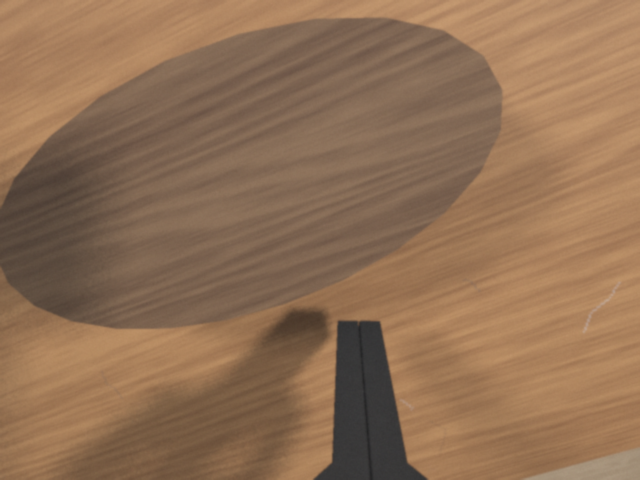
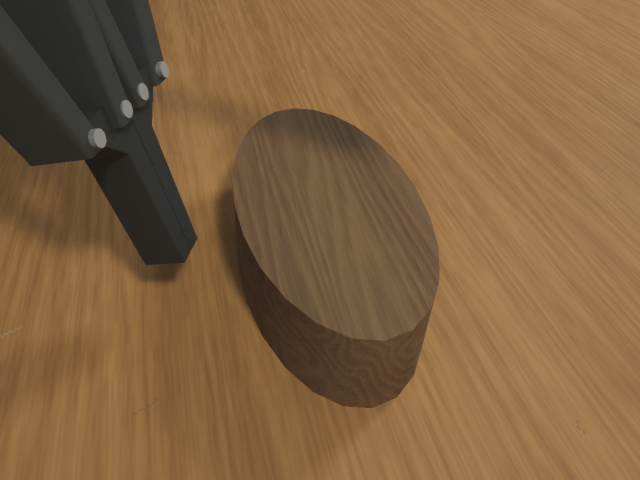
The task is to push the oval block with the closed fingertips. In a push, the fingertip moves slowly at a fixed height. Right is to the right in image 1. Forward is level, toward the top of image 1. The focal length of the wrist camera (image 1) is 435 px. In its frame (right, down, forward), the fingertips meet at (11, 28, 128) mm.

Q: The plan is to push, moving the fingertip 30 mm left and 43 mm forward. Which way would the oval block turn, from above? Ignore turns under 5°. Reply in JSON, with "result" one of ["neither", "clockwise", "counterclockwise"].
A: {"result": "neither"}
